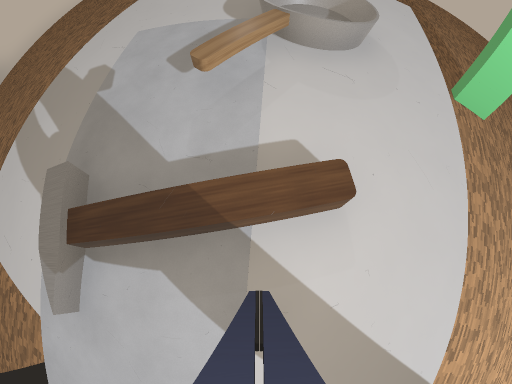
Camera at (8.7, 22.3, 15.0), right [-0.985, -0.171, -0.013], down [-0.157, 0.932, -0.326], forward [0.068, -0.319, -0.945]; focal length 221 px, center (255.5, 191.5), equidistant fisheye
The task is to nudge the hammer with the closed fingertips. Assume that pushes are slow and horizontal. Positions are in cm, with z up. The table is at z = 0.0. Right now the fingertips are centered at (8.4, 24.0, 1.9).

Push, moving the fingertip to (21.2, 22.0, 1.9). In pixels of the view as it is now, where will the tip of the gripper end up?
(94, 219)

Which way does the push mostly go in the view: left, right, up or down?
left

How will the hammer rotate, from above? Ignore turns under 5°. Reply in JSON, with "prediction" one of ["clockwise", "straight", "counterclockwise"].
{"prediction": "counterclockwise"}

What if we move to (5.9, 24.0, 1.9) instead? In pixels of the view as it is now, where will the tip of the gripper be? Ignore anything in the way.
(302, 300)

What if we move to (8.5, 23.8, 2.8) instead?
(258, 293)

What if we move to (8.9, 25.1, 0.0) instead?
(248, 305)

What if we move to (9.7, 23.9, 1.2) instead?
(238, 288)

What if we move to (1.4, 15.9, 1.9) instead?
(377, 185)

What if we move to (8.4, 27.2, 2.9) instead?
(248, 351)

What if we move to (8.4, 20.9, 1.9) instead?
(267, 244)
